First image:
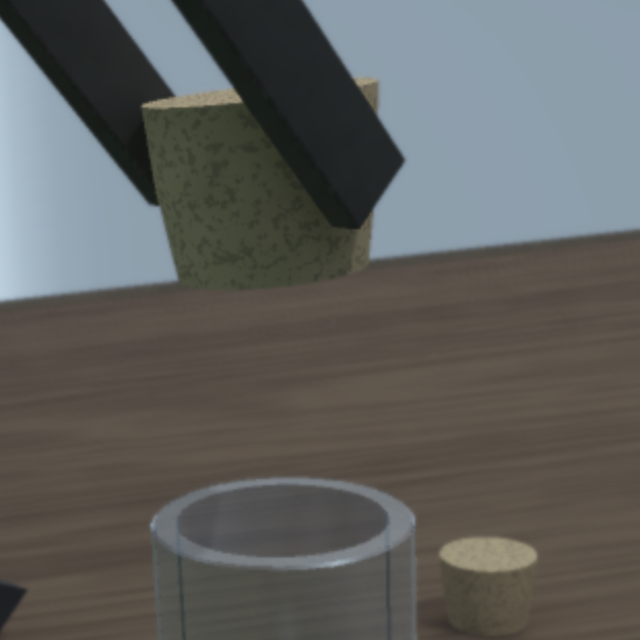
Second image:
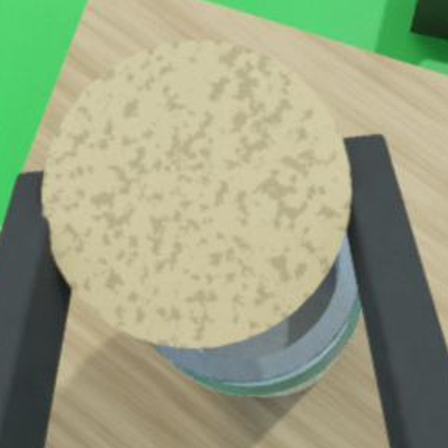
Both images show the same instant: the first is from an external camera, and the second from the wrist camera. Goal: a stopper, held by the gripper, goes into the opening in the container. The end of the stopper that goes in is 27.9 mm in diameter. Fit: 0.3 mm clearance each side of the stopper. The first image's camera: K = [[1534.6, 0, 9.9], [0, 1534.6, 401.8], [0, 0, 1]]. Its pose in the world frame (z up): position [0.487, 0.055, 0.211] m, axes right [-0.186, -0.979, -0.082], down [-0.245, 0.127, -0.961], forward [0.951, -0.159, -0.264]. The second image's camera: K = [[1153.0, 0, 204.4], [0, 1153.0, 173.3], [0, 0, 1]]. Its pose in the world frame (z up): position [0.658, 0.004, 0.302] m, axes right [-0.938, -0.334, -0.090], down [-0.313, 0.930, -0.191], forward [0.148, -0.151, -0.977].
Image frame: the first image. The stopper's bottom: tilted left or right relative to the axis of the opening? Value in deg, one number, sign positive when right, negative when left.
2
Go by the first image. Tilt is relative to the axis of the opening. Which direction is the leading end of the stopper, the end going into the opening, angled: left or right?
right
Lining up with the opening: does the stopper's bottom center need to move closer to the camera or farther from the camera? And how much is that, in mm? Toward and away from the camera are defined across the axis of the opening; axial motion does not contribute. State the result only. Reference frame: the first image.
0.1 mm closer
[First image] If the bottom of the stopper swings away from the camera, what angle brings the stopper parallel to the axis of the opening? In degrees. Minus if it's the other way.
1
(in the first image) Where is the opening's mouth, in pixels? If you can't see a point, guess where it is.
(280, 518)
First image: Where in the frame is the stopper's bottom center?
(272, 270)
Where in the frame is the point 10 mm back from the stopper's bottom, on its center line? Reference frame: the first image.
(266, 193)
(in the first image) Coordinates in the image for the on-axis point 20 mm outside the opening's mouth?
(275, 376)
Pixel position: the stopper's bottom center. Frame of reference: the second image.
(221, 221)
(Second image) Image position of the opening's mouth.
(239, 258)
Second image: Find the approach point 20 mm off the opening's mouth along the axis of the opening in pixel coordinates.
(230, 239)
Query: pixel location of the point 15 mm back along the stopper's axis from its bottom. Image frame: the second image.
(204, 202)
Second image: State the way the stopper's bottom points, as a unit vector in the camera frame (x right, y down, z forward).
[0.13, 0.17, 0.98]
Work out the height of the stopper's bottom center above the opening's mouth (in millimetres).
34.2
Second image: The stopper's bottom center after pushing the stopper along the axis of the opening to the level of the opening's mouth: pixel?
(239, 257)
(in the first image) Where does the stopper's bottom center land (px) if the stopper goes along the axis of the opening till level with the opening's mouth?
(281, 518)
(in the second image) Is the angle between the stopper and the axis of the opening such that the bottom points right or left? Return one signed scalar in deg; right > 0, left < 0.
2
